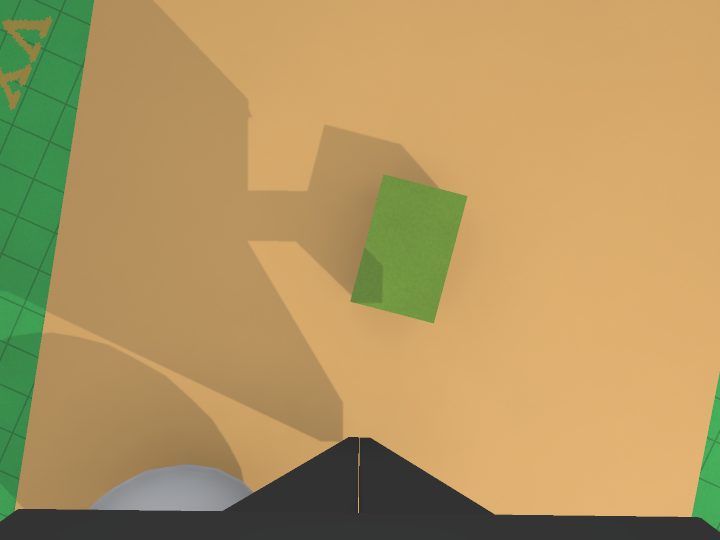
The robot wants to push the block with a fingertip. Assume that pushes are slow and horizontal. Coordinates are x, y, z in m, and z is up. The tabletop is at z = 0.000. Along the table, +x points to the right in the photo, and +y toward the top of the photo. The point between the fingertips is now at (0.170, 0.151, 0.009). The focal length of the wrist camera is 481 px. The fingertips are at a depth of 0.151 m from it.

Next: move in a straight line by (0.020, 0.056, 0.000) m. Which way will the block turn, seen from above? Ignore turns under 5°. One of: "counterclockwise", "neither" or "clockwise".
counterclockwise
